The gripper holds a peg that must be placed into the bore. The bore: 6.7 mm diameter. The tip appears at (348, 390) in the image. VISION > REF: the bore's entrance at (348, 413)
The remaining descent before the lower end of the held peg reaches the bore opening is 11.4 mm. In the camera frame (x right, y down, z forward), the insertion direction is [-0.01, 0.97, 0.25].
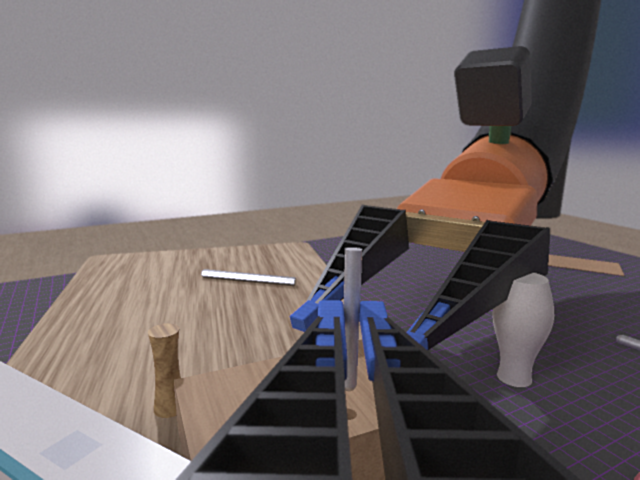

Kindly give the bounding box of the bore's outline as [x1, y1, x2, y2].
[339, 408, 356, 419]
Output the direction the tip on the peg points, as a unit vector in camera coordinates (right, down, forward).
[-0.03, 0.99, 0.12]
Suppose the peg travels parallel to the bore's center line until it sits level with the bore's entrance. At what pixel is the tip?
(348, 417)
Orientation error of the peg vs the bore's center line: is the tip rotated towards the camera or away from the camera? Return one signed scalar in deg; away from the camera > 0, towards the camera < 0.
-8
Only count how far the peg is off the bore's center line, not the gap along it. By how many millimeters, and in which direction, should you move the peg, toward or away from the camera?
2 mm away from the camera
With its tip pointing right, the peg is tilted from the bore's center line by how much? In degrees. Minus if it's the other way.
-1
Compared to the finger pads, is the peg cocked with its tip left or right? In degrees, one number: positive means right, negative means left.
-1
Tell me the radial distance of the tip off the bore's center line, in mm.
2 mm
